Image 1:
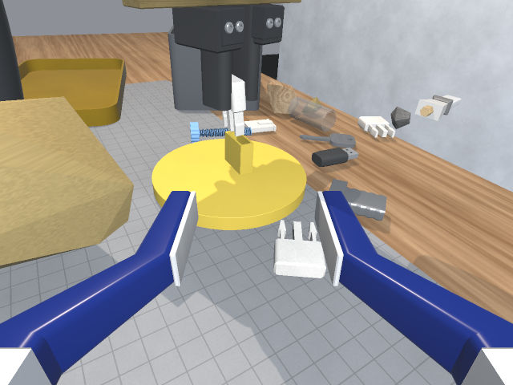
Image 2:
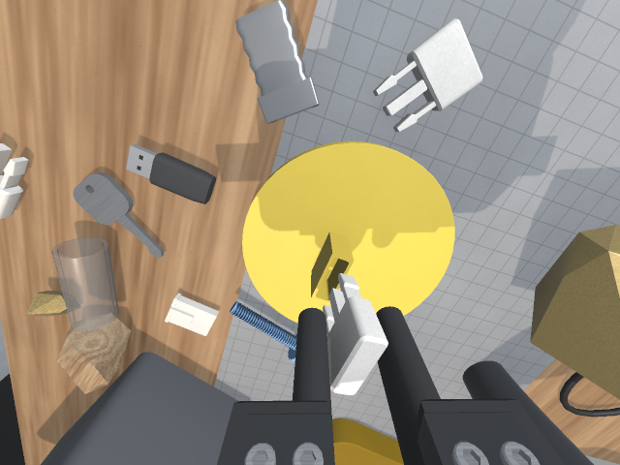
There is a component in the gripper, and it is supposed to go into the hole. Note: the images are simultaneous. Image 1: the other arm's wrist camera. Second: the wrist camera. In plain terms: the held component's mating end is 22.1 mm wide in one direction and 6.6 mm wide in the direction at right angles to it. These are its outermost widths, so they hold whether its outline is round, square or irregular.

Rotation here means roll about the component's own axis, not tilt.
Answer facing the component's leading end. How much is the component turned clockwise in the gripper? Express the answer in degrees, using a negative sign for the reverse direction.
-22
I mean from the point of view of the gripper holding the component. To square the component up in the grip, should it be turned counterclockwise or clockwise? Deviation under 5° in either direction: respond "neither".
counterclockwise
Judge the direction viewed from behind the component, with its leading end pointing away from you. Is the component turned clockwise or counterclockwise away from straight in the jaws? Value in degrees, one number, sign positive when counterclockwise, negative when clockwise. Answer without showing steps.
-22
